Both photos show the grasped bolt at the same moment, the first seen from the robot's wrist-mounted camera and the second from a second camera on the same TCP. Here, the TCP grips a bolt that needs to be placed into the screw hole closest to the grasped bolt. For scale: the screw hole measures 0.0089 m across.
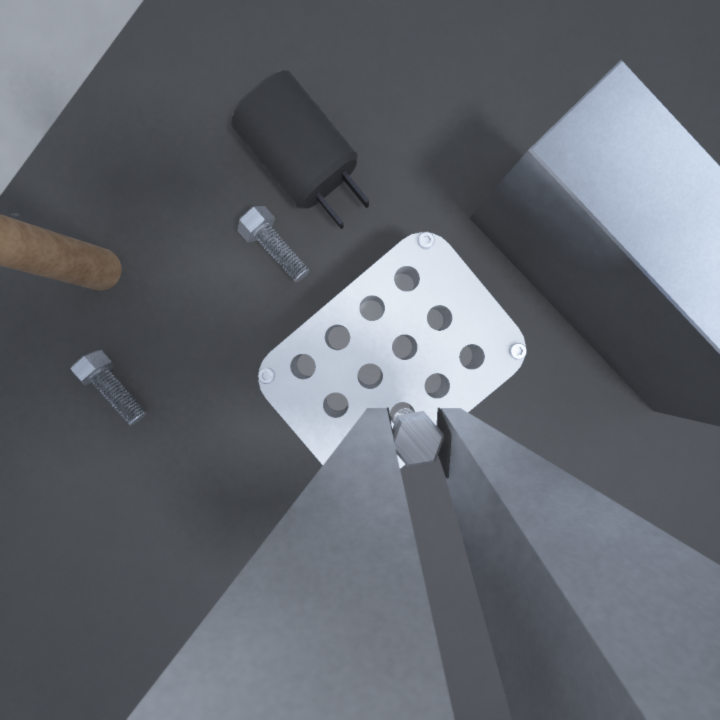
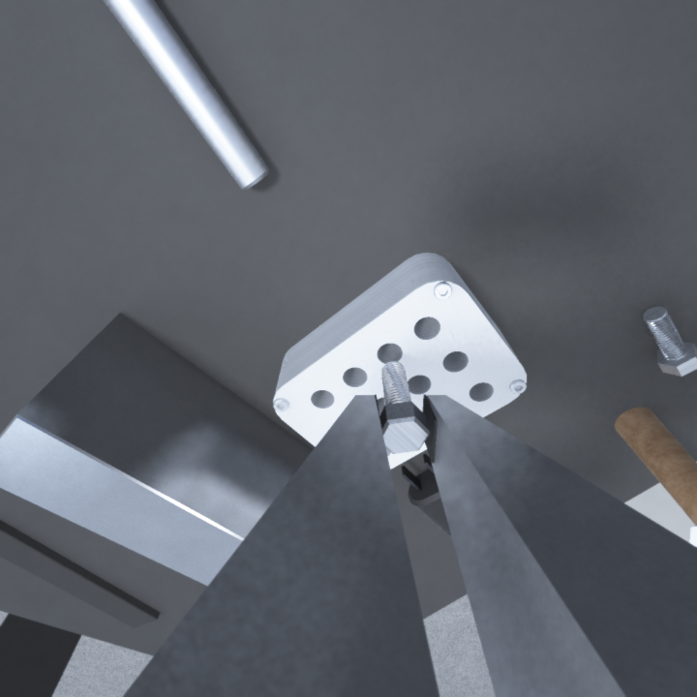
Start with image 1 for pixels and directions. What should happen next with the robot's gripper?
It's lined up and straight, so guide it straight in.
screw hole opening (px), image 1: [402, 414]
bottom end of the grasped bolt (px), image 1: [405, 419]
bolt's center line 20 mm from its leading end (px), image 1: [412, 432]
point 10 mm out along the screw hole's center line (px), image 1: [405, 419]
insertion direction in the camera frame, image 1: [0.00, -0.04, 1.00]
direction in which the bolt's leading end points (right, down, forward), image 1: [0.00, -0.04, 1.00]
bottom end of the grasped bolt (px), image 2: [392, 370]
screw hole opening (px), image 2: [389, 353]
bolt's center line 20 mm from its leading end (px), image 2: [399, 410]
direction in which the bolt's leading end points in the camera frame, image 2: [0.00, -0.53, 0.85]
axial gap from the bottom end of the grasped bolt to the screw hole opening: 10.2 mm
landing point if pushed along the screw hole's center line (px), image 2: [390, 353]
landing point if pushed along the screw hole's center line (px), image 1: [402, 414]
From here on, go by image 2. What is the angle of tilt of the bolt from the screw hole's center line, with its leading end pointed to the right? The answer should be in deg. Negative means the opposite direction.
0
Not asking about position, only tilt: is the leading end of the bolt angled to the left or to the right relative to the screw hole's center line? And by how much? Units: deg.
0°
